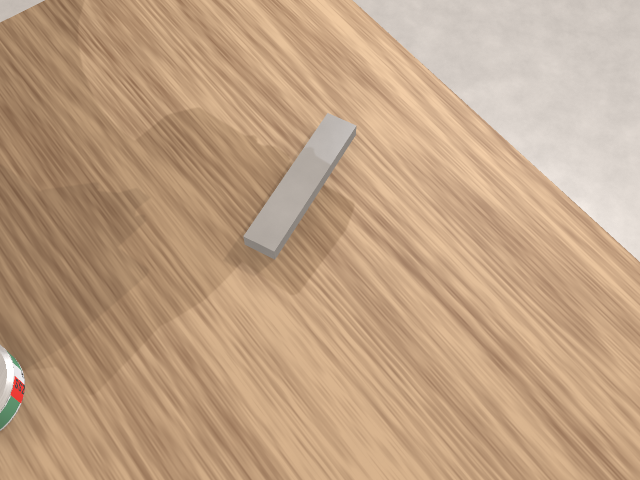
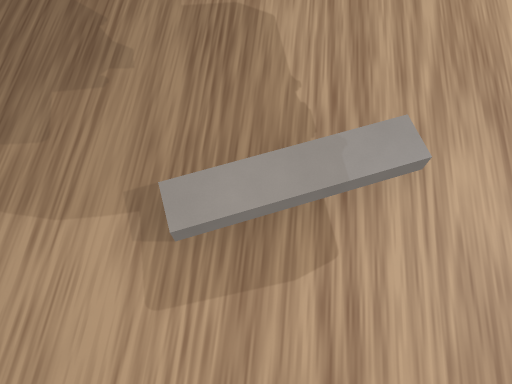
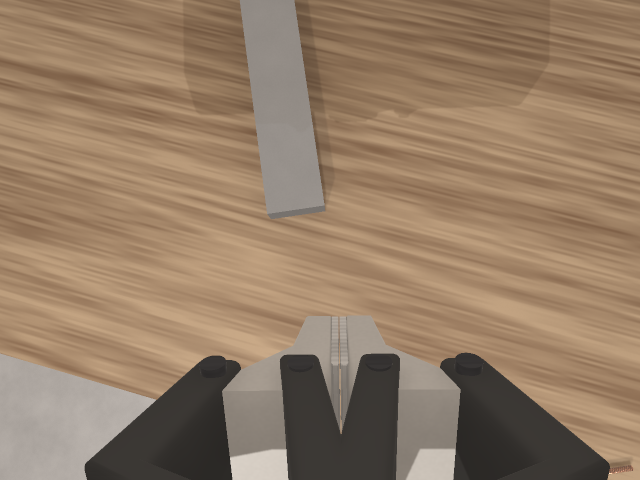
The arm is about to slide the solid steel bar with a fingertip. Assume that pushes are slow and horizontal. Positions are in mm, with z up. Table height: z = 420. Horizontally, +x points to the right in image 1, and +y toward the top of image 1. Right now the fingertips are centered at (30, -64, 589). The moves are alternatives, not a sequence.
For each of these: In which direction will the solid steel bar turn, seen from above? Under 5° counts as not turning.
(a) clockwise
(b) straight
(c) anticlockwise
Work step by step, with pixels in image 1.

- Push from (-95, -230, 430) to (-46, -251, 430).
Center of mass: (302, 183)
Path: (233, 205) to (284, 224)
Looking along the push, its line passes 50 mm right of the center of mass.
Pushing on the right turns it counterclockwise.
Answer: c

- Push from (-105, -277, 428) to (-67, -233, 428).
Center of mass: (302, 183)
Path: (221, 249) to (263, 208)
Looking along the push, its line passes 10 mm left of the center of mass.
The fingertip meets that side 79° from head-on, so it slides along it, and the force ends up near the center of mass.
Answer: b

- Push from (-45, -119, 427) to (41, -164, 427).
Center of mass: (302, 183)
Path: (289, 114) to (374, 150)
Looking along the push, its line passes 68 mm left of the center of mass.
Pushing on the left turns it clockwise.
Answer: a

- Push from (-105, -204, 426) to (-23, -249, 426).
Center of mass: (302, 183)
Path: (226, 184) to (309, 224)
Looking along the push, its line passes 36 mm right of the center of mass.
Pushing on the right turns it counterclockwise.
Answer: c

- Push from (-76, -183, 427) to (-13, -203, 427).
Center of mass: (302, 183)
Path: (256, 165) to (320, 183)
Looking along the push, its line passes 6 mm left of the center of mass.
Pushing on the left turns it clockwise.
Answer: a

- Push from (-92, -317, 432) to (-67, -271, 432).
Center of mass: (302, 183)
Path: (231, 287) to (261, 241)
The line of the push goes through the center of mass.
That leaves almost no lever to turn it.
Answer: b
